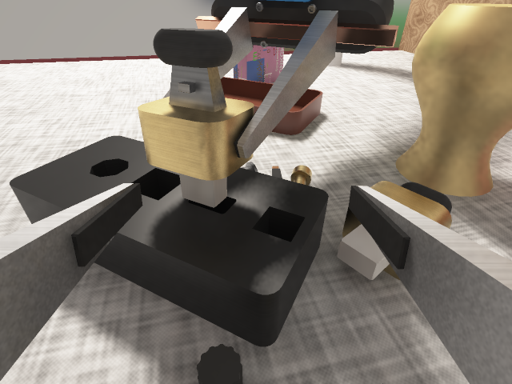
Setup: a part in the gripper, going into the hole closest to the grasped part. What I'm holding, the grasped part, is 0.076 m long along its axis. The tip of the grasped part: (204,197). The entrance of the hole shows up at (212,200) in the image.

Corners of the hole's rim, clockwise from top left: (186,202), (202,188), (237,199), (223,214)
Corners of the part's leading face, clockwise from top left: (182,197), (196,187), (226,197), (214,207)
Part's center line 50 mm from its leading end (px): (197,97)
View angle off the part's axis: 58 degrees
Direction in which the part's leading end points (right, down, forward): [-0.02, 0.86, 0.51]
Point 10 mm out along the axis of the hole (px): (210,184)
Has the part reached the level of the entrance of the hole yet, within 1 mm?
Yes
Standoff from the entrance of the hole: 1 mm
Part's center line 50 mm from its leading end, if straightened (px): (194,99)
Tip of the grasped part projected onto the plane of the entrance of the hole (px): (204,198)
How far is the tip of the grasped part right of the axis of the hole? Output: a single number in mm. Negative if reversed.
-4
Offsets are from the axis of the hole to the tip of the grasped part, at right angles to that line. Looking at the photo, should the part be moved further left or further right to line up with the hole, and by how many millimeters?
Further right, 4 mm
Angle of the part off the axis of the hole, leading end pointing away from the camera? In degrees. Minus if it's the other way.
-3
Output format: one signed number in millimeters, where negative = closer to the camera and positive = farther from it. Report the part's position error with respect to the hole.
3
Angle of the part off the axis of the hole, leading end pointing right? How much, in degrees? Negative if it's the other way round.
-2
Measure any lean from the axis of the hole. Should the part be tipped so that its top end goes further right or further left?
left
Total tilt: 4 degrees
